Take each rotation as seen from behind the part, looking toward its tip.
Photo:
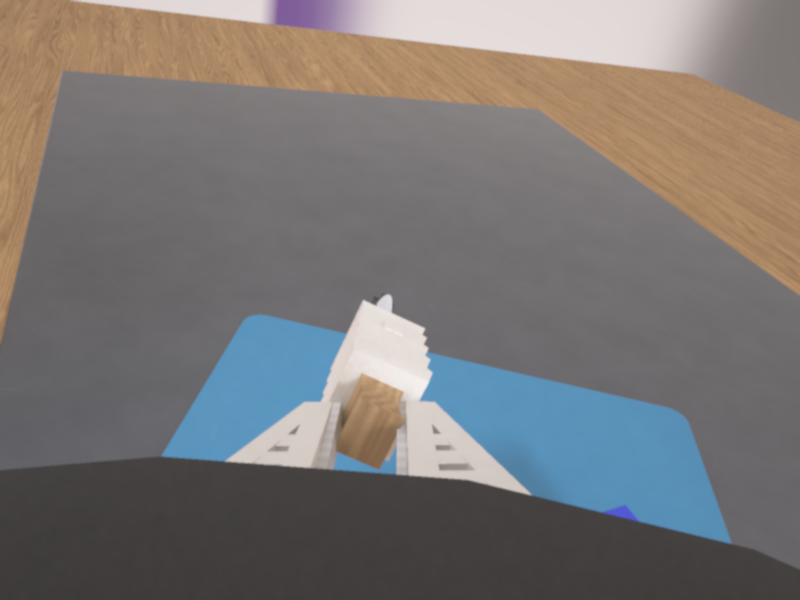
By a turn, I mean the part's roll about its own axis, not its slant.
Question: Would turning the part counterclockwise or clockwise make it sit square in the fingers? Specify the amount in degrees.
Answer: counterclockwise, 25°
